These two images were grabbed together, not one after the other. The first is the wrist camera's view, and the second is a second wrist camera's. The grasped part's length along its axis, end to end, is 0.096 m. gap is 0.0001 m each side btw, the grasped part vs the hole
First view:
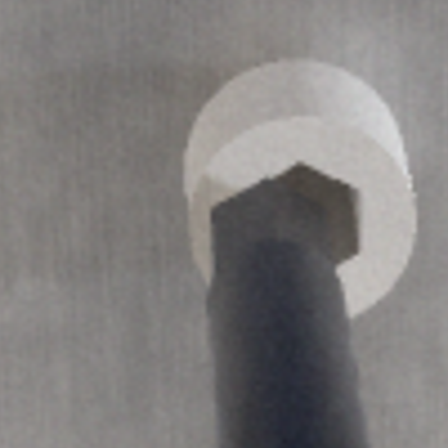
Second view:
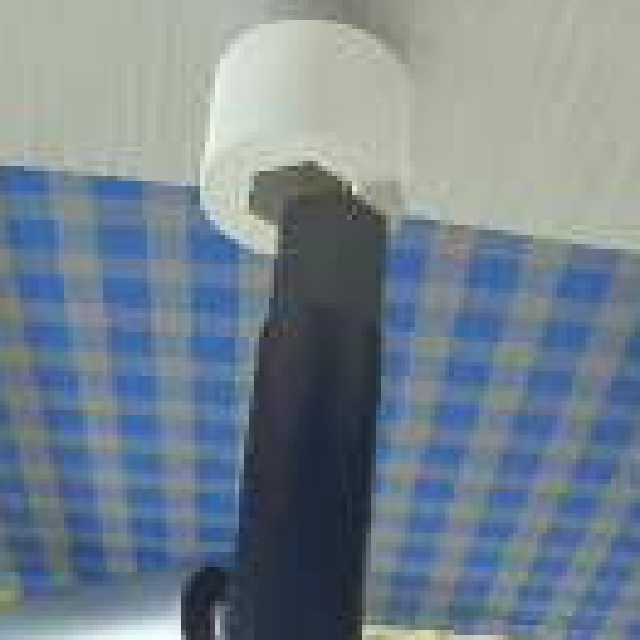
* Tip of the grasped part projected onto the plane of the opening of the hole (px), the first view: (266, 225)
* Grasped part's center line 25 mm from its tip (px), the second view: (301, 549)
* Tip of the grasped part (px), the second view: (333, 221)
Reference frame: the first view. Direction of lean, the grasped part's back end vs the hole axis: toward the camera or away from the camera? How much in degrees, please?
Away, 1°
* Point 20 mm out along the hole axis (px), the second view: (277, 453)
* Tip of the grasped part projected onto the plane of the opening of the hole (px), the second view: (334, 204)
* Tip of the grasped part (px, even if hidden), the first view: (267, 234)
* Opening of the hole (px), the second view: (302, 199)
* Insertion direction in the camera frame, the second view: [0.10, -0.92, 0.38]
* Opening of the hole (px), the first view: (302, 224)
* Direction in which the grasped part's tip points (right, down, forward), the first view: [-0.03, -0.42, 0.91]
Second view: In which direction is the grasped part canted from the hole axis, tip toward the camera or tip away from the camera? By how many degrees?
Away, 1°
